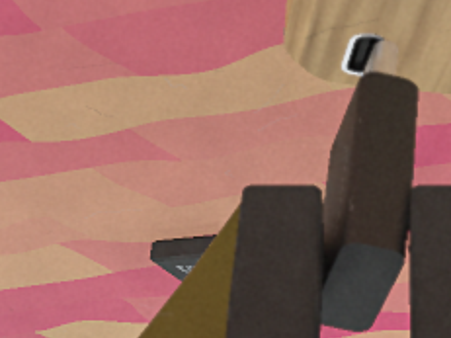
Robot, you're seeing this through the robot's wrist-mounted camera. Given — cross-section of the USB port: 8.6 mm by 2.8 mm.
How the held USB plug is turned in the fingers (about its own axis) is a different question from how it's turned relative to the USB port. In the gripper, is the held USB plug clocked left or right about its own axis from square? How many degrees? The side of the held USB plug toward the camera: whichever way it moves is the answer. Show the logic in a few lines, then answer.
Across its leading end, its midline runs from [367, 61] to [390, 66]
Square in the fingers, that would run from [367, 63] to [390, 64]
So it's rolled about 15° right
Answer: Right, 15°
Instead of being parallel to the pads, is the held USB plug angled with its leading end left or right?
Right
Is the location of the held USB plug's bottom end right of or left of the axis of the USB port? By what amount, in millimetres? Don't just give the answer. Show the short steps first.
Leading end at [378, 64], USB port at [363, 54]
Gap along the axis ≈ 1.0 mm
Pushed straight in, it lands at [379, 55]
Its miss has a component of 16.0 px right
Scale that way ≈ 9.43 px/mm
Offset = 16.0 / 9.43 = 1.7 mm
Answer: Right, 1.7 mm
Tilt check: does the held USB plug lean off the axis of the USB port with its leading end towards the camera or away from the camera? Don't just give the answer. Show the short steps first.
If it were straight, the held USB plug would be seen about 63° from end-on
It's seen about 49° from end-on
Its rear end leans 63 - 49 = 14° towards the camera, so its leading end points away from the camera
Answer: Away
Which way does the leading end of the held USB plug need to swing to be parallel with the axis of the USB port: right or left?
Left
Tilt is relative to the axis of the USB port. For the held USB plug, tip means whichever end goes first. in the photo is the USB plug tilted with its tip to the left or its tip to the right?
right
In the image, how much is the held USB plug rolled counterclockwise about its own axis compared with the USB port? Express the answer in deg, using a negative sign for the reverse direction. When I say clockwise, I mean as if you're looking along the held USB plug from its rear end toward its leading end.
-5
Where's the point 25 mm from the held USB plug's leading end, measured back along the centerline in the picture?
[358, 278]
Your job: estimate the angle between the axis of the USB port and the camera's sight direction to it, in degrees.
63°
